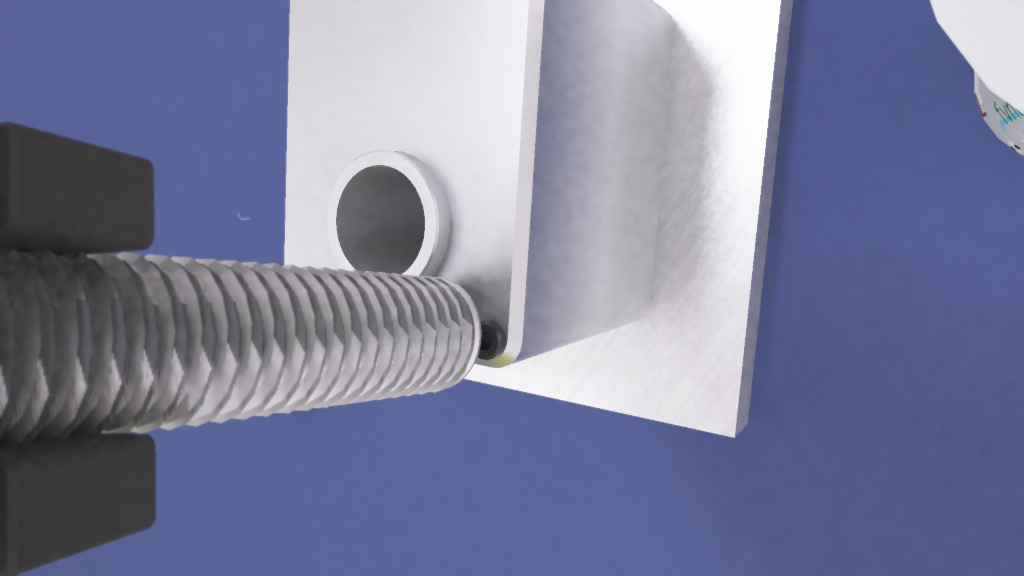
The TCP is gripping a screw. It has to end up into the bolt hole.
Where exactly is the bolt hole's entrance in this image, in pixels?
(378, 223)

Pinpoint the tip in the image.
(437, 333)

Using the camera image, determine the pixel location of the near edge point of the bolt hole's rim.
(424, 215)

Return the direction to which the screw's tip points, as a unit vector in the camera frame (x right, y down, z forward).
[0.54, 0.04, 0.84]

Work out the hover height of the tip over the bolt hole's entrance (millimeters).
2 mm

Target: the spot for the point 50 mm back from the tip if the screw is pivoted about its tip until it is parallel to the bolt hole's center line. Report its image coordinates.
(177, 393)

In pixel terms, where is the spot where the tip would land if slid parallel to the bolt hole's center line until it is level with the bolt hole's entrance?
(445, 331)

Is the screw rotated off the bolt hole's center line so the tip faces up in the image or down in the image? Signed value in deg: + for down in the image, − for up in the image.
7

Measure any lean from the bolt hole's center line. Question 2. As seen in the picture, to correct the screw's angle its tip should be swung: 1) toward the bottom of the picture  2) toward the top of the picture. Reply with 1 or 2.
2

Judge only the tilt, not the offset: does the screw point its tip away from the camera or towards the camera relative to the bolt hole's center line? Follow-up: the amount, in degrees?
Towards, 1°

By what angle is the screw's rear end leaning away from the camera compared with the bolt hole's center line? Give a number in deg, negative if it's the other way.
1

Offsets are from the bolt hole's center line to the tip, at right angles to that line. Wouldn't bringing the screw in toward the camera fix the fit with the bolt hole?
No

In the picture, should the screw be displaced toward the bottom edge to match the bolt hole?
No

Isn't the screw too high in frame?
No

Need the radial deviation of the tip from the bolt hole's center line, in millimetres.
24 mm
